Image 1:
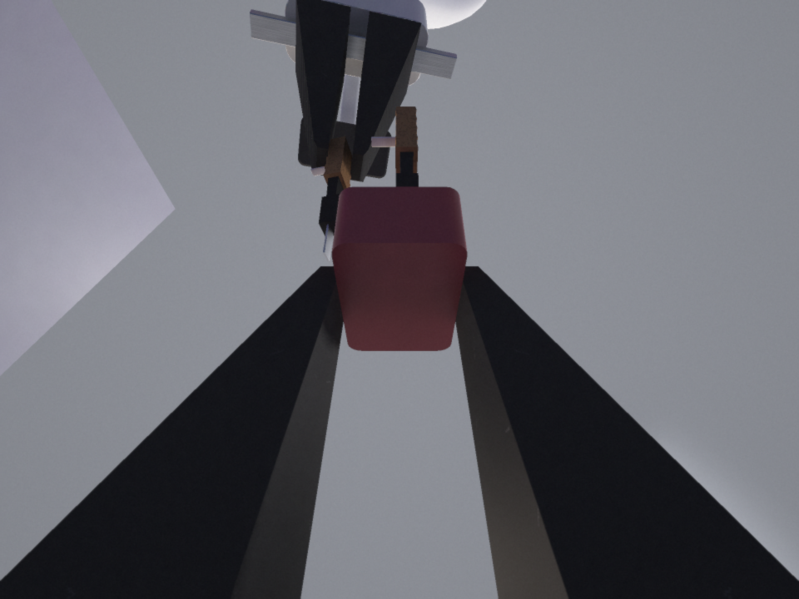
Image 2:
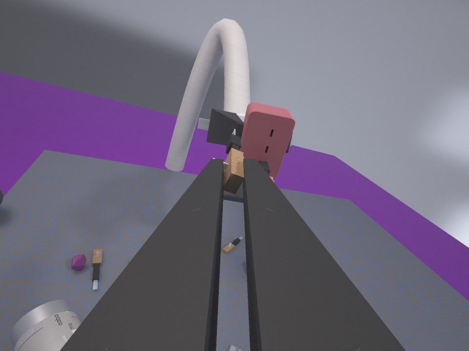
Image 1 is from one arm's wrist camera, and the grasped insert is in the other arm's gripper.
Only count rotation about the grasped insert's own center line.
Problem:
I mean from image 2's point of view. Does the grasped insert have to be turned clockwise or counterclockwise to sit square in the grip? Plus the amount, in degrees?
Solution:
24° counterclockwise

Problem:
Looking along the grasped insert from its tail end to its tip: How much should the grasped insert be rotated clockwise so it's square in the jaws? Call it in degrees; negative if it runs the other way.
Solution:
-24
